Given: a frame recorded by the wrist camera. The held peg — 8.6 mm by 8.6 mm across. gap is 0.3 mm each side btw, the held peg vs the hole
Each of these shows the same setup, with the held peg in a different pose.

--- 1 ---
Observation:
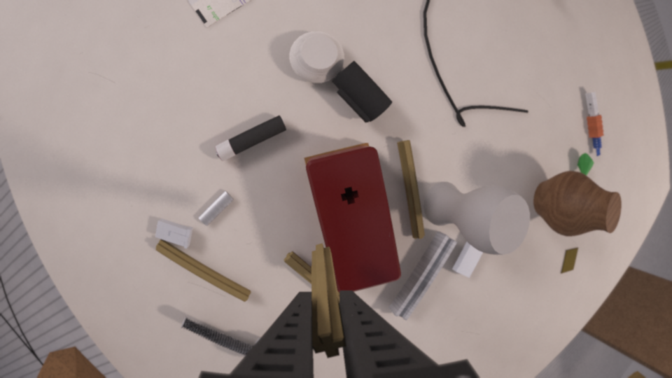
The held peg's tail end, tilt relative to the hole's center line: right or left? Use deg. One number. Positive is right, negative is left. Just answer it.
0.7

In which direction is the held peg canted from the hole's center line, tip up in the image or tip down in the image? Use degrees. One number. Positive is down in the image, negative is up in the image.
0.2

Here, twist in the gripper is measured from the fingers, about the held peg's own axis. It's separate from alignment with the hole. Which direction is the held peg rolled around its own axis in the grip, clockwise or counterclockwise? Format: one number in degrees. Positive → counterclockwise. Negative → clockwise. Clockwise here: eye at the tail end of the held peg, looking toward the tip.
15.5

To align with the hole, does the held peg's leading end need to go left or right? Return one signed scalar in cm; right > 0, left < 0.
1.6

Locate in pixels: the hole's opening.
(349, 195)

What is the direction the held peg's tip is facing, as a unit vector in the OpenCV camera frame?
[-0.07, -0.16, 0.98]

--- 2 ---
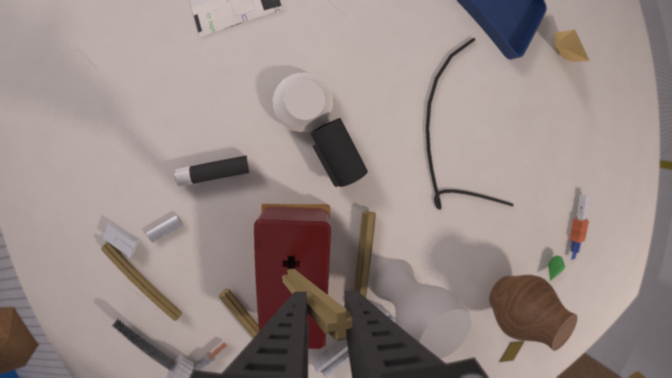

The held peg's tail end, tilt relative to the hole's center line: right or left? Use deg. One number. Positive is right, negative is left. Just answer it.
11.8

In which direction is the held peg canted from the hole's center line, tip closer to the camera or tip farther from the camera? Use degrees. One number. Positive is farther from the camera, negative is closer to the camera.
17.7

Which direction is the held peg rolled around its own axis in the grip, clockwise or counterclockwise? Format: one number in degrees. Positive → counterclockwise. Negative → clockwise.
2.0

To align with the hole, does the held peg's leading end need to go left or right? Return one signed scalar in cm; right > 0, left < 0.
-0.1

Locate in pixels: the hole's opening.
(291, 264)

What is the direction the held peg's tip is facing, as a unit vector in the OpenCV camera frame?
[-0.33, 0.11, 0.94]

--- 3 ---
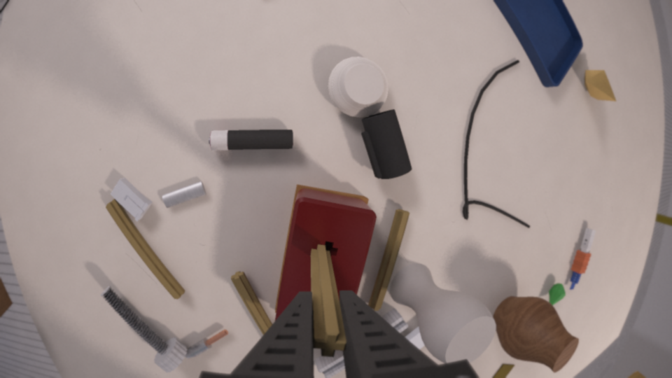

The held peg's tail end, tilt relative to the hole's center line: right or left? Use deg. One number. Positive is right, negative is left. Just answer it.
0.0

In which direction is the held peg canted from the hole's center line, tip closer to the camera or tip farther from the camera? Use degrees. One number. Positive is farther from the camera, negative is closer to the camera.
0.0

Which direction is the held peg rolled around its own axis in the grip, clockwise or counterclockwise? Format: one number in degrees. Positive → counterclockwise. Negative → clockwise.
-9.2

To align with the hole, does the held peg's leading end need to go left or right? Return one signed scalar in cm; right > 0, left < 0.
0.4

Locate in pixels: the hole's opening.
(327, 250)

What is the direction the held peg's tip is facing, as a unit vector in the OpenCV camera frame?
[-0.09, -0.14, 0.99]

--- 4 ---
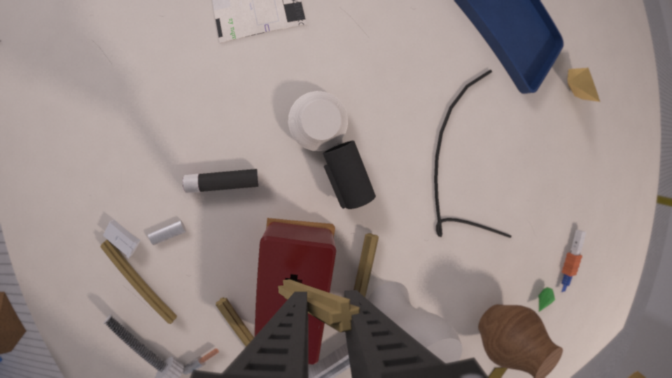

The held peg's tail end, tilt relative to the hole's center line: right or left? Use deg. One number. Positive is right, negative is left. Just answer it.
13.6

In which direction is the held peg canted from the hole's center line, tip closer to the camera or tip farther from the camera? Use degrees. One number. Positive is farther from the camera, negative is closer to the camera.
23.7

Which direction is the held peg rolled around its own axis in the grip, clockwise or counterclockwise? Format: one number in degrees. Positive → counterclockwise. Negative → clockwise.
3.3

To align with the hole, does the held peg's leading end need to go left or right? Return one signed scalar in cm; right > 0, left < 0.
0.3

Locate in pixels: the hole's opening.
(293, 282)

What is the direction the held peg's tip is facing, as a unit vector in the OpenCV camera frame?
[-0.37, 0.21, 0.90]

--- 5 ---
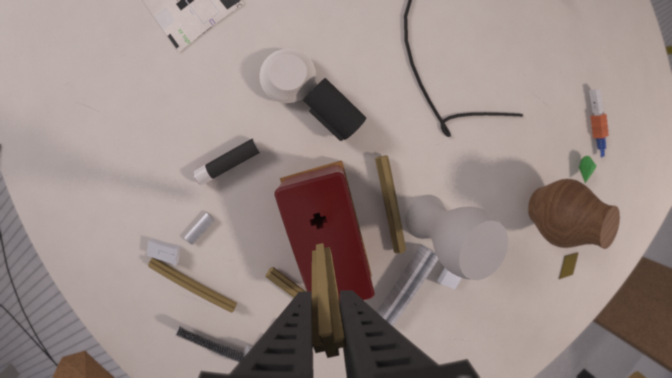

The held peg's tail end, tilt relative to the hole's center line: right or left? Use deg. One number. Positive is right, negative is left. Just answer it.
3.2

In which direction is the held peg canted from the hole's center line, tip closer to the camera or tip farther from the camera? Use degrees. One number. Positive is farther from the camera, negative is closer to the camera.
3.6

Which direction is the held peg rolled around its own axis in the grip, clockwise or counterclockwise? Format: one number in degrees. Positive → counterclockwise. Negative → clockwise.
13.5

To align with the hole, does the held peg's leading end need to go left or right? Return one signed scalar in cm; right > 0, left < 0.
-0.4

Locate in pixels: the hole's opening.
(318, 221)

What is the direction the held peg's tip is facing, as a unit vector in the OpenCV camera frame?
[-0.07, -0.16, 0.98]

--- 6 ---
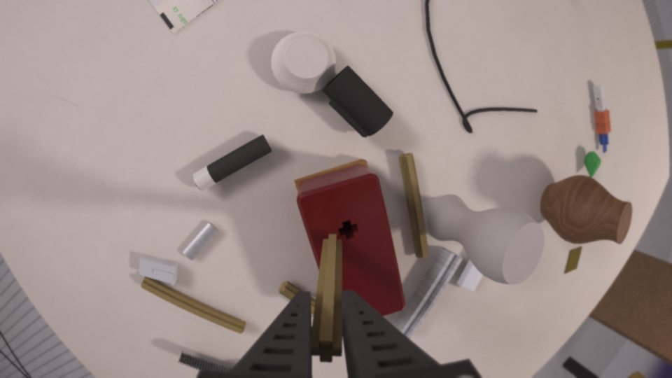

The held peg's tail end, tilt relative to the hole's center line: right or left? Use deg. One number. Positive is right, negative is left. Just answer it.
-6.4

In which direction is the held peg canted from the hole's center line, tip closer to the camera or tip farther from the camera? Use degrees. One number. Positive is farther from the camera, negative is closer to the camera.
-0.3

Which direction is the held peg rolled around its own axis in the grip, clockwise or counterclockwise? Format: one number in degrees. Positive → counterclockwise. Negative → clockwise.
0.0

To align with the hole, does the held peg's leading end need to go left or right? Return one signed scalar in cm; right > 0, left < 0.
0.9

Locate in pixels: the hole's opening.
(348, 229)

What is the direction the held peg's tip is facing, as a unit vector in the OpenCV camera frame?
[0.02, -0.26, 0.97]
